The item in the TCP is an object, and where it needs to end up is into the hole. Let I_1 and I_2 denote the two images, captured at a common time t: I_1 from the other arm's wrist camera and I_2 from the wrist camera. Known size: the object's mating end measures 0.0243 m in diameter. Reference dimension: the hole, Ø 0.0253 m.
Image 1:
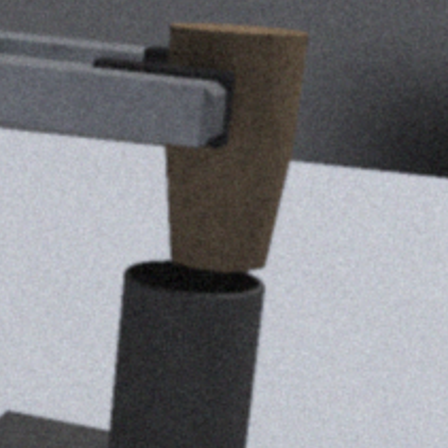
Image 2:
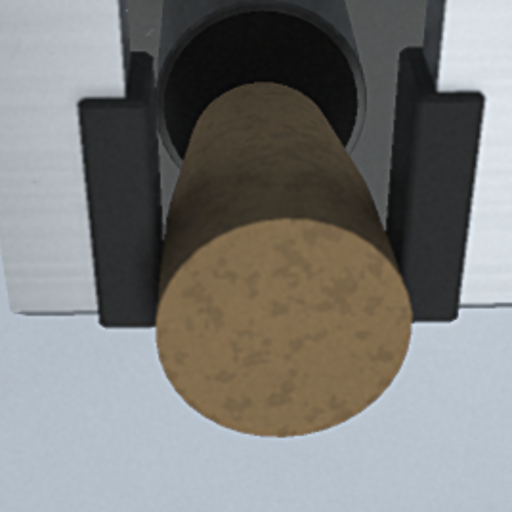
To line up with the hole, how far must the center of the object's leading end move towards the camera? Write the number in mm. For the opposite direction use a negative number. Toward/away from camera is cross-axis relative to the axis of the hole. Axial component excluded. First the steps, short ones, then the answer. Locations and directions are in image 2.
Image 2: tip at (261, 152), hole at (260, 108)
Image 1: tip at (217, 260), hole at (194, 276)
Let g be the gap along the axis, d the offset away from image 2's camera, and s the offset to the right in image 2
s ≈ -0.3 mm
In image 2 it looks 5.4 mm out along the axis: 0.39 g + 0.92 d = 5.4
In image 1 it looks 3.6 mm out along the axis: 0.97 g - 0.04 d + 0.24 s = 3.6
Solving: g = 4.0 mm, d = 4.2 mm
Answer: 4.2
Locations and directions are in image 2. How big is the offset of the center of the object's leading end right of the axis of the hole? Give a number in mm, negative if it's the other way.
-0.3
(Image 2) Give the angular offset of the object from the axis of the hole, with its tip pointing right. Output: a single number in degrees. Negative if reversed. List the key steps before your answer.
Tip at (261, 152)
30 mm back along its center line: (275, 265)
If it were straight, that would be at (269, 270)
The difference has a component of 5.7 px right
At about 9.07 px/mm, that's 5.7 / 9.07 = 0.6 mm
Its tail end leans asin(0.6 / 30) = 1° that way, so its tip points left
Answer: -1
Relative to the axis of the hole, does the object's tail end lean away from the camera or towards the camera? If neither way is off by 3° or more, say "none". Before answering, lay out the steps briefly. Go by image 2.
Tip at (261, 152)
30 mm back along its center line: (275, 265)
If it were straight, that would be at (269, 270)
The difference has a component of 5.1 px towards the camera
At about 7.89 px/mm, that's 5.1 / 7.89 = 0.6 mm
Its tail end leans asin(0.6 / 30) = 1° that way, so its tip points away from the camera
Answer: none
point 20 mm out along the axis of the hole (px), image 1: (205, 176)
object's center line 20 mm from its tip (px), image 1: (227, 158)
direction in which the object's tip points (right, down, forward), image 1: [-0.06, 0.97, 0.23]
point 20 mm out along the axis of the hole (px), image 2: (266, 178)
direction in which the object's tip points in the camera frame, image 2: [-0.03, -0.62, 0.78]
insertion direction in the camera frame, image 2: [-0.01, -0.64, 0.77]
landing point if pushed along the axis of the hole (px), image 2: (260, 139)
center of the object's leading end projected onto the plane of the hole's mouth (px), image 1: (215, 280)
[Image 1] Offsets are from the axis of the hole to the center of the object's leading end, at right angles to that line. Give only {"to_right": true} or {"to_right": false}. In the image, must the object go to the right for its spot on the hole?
{"to_right": false}
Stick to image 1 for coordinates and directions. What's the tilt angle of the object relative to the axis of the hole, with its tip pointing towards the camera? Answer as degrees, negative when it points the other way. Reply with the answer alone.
1
